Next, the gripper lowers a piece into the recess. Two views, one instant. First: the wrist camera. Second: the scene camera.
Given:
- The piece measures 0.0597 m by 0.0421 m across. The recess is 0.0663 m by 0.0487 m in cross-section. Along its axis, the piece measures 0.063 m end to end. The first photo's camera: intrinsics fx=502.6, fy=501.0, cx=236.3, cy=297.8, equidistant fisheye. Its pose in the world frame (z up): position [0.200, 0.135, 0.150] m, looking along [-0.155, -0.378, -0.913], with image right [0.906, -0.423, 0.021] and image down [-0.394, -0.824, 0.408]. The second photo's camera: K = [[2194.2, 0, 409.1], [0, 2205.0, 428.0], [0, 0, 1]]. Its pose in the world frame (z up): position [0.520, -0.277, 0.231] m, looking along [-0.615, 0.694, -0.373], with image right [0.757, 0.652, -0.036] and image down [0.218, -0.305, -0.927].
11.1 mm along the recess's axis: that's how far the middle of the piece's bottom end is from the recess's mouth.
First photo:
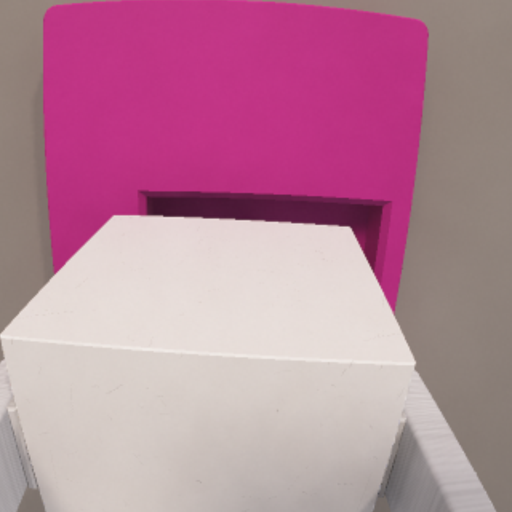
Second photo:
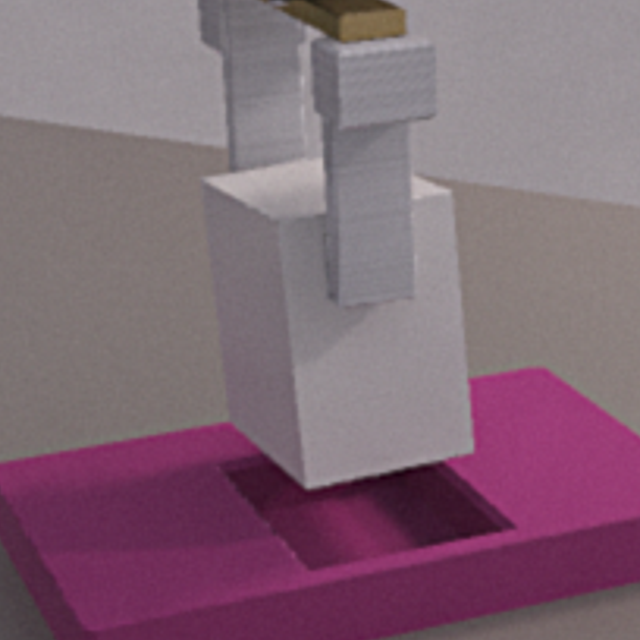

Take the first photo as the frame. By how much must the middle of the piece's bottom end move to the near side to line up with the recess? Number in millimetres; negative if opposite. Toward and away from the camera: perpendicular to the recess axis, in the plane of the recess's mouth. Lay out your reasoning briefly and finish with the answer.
The first photo: leading end at [228, 295], recess at [262, 284]
The second photo: leading end at [347, 437], recess at [360, 494]
Let g be the gap along the axis, d the offset away from the first photo's camera, and s the offset to the right in the first photo
s ≈ -9.8 mm
In the first photo it looks 1.4 mm out along the axis: 0.39 g + 0.92 d + 0.08 s = 1.4
In the second photo it looks 14.1 mm out along the axis: 0.92 g - 0.18 d - 0.35 s = 14.1
Solving: g = 11.1 mm, d = -2.3 mm
Answer: -2.3
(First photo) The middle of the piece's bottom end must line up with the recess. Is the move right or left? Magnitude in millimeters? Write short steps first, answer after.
Leading end at [228, 295], recess at [262, 284]
Gap along the axis ≈ 11.1 mm
Pushed straight in, it lands at [227, 279]
Its miss has a component of 34.4 px left
Scale that way ≈ 3.51 px/mm
Offset = 34.4 / 3.51 = 9.8 mm
Answer: 9.8 mm right
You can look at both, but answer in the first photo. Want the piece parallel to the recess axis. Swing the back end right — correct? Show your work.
Leading end at [228, 295]
50 mm back along its center line: [207, 414]
If it were straight, that would be at [229, 409]
The difference has a component of 22.5 px left
At about 5.63 px/mm, that's 22.5 / 5.63 = 4.0 mm
Its back end leans asin(4.0 / 50) = 5° that way, so its leading end points right
Answer: yes
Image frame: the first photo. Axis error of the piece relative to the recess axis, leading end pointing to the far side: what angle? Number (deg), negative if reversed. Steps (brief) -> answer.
If it were straight, the piece would be seen about 24° from end-on
It's seen about 25° from end-on
Its back end leans 25 - 24 = 1° to the far side, so its leading end points to the near side
Answer: -1
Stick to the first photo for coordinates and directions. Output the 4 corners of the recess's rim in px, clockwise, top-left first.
[145, 198], [385, 207], [362, 358], [150, 354]
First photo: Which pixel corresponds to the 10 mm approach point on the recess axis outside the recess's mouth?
[265, 298]
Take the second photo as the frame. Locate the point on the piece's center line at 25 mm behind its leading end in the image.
[337, 339]
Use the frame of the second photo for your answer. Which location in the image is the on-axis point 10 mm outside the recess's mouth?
[358, 456]
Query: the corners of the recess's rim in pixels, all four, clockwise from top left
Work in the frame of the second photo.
[223, 464], [402, 431], [507, 526], [311, 566]
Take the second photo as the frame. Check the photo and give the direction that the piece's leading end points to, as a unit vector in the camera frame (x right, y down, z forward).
[0.09, 0.95, 0.31]
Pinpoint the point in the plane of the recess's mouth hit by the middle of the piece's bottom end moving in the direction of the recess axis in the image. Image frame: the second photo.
[349, 479]
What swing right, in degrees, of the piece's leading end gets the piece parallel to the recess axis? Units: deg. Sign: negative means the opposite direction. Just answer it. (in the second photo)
-3
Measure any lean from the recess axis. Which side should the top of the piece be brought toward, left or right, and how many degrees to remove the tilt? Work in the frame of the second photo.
Right, 3°
